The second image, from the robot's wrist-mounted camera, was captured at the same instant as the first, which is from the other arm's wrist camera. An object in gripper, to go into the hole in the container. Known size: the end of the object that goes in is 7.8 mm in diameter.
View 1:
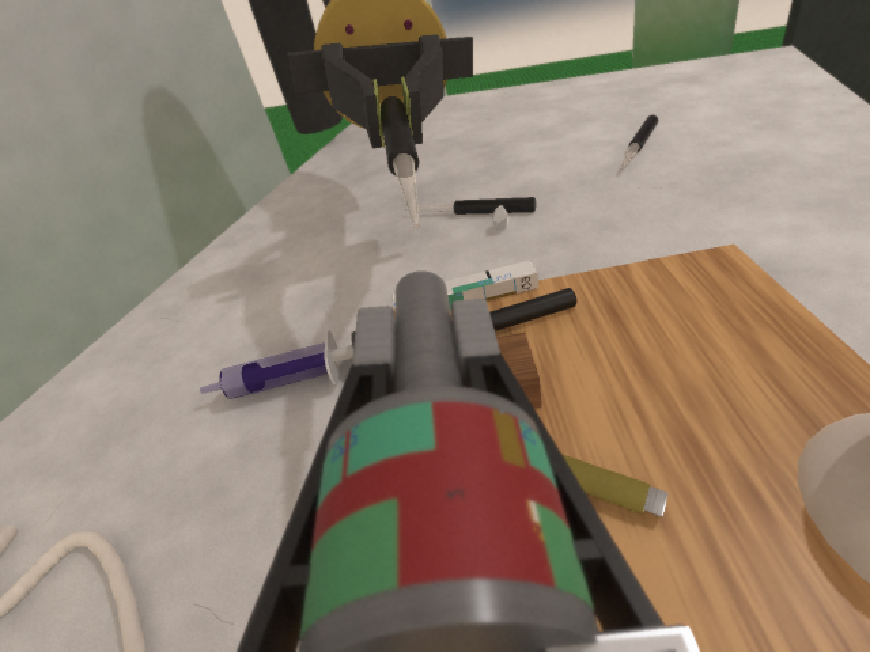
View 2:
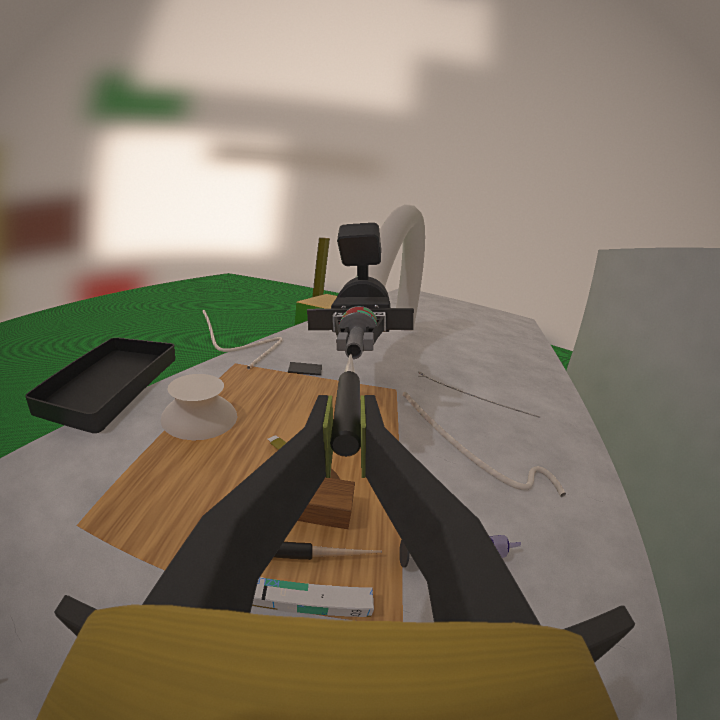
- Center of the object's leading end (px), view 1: (416, 226)
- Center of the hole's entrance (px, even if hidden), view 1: (421, 293)
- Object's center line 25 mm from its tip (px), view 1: (408, 189)
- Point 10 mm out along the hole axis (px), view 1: (419, 272)
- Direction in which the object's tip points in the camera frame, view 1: [0.13, 0.65, -0.75]
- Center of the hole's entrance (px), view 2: (353, 351)
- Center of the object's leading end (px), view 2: (350, 355)
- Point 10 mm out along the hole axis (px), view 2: (352, 355)
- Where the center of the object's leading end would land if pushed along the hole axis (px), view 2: (353, 344)
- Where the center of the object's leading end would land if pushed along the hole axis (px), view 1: (420, 274)
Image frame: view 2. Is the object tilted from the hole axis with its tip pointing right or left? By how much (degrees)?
3° left
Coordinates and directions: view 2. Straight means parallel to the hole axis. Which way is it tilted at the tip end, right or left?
left
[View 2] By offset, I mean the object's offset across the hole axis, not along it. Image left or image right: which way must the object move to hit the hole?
Image right
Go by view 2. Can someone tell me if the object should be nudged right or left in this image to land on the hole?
It should be nudged right.
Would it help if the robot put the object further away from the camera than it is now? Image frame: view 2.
Yes
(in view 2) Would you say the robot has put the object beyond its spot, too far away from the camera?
No
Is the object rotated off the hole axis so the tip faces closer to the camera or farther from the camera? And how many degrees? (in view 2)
3° farther
